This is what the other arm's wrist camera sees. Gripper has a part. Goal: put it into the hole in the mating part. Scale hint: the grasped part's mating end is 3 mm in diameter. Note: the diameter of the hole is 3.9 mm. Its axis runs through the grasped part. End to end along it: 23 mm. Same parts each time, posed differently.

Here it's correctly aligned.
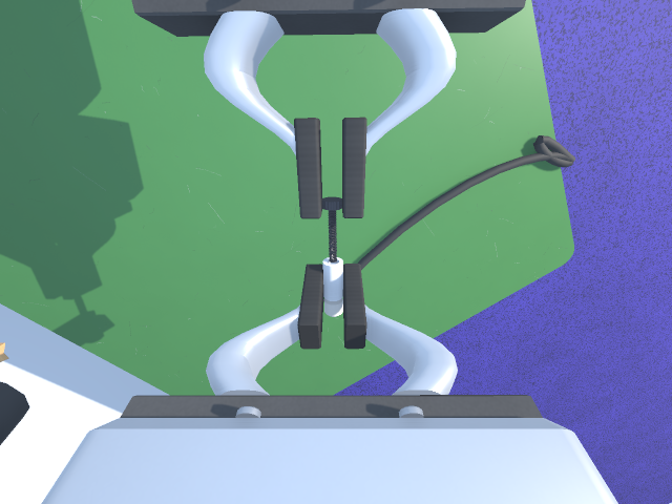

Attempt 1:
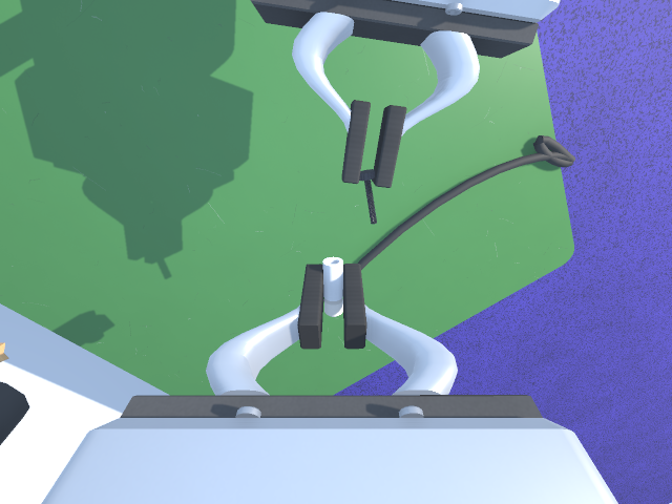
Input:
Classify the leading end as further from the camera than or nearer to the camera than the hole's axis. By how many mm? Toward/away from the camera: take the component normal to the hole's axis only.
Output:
28.5 mm further

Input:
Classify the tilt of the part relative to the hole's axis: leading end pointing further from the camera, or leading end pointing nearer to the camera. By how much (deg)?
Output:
3° further

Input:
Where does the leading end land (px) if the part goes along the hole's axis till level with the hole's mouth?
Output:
(373, 234)

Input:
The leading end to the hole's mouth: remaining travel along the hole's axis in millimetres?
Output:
5.5 mm

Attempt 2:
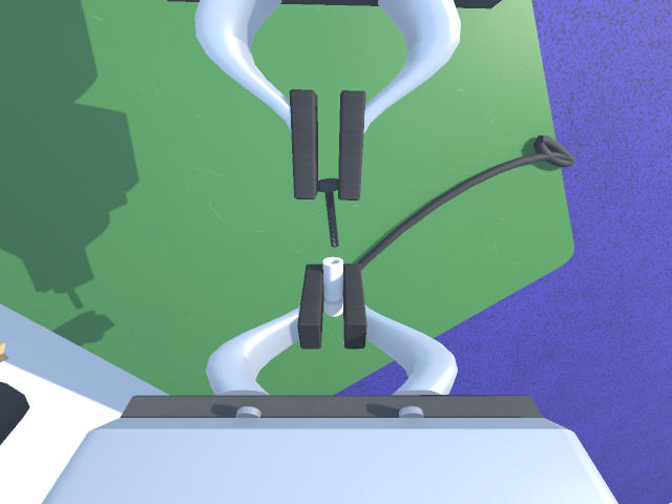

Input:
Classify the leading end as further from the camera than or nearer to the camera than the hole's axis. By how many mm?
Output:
0.9 mm nearer

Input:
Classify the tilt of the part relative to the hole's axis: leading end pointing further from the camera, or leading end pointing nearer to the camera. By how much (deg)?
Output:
1° further

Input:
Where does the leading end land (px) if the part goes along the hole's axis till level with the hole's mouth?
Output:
(335, 262)

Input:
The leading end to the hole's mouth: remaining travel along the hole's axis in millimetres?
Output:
6.7 mm

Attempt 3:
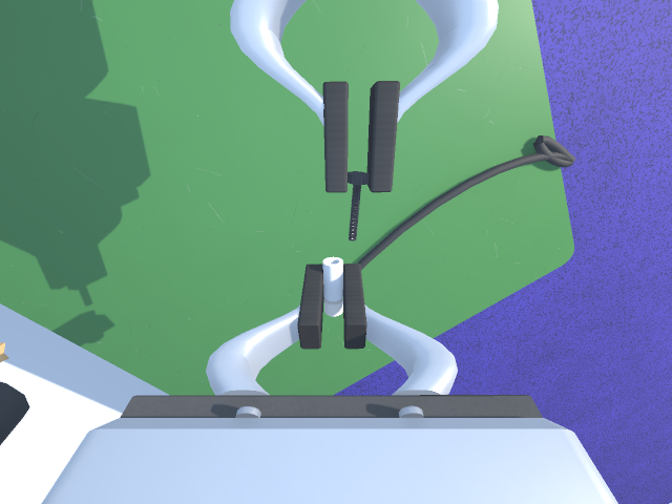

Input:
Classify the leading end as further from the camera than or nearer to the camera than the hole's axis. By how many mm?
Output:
0.2 mm further

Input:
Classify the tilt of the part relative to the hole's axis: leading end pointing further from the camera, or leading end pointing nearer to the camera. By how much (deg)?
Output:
2° further

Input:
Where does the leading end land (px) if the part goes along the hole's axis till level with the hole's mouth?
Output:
(351, 261)

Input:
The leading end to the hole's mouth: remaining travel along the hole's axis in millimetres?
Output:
8.7 mm

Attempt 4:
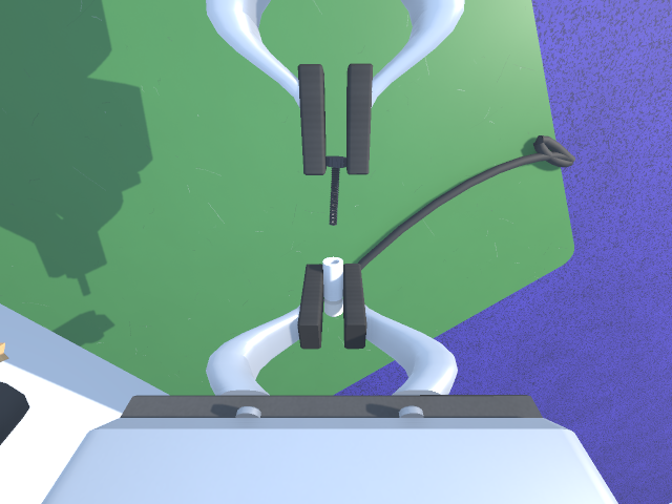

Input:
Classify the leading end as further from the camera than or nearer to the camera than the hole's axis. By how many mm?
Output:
3.7 mm further

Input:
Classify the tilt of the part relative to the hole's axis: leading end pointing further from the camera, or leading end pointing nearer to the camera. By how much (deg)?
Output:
0°

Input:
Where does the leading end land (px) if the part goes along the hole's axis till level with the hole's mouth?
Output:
(333, 257)

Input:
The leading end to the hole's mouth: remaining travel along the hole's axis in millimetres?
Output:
13.3 mm

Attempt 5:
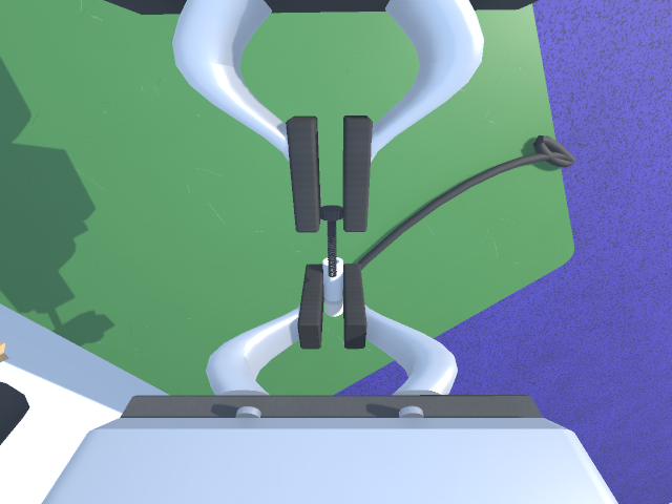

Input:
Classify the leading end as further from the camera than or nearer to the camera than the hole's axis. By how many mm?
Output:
10.7 mm nearer

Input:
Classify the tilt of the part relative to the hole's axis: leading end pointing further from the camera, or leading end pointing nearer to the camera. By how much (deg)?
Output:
0°

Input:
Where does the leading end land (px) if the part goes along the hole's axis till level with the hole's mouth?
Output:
(332, 275)

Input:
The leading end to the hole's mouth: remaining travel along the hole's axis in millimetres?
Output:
0.2 mm

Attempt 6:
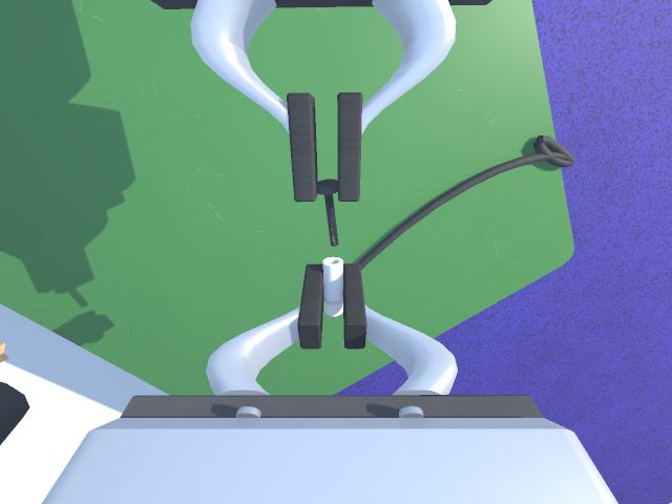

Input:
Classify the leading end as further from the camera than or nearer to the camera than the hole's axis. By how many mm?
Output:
1.2 mm further

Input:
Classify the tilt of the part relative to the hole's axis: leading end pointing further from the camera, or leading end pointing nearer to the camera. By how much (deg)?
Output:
7° further

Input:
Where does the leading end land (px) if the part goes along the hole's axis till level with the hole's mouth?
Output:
(334, 259)

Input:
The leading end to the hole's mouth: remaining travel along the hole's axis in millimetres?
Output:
6.3 mm

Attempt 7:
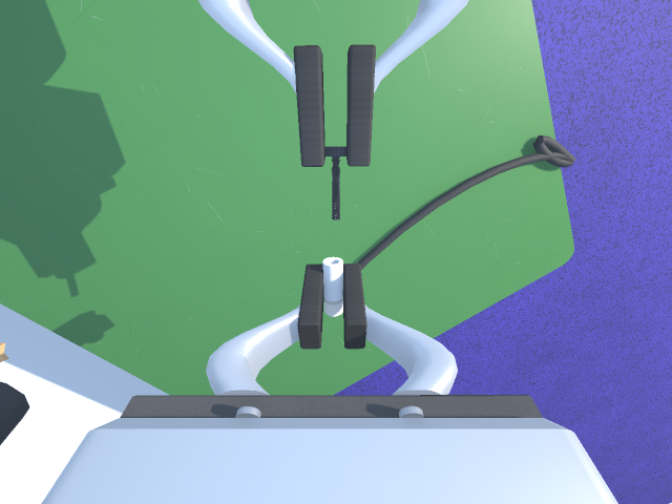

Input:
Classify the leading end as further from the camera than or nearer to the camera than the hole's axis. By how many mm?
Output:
1.0 mm nearer

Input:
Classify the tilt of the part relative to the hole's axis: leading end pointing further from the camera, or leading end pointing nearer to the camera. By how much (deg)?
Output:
4° nearer

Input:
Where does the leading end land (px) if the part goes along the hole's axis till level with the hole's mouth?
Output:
(336, 262)

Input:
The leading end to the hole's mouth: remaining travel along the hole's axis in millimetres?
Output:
16.7 mm
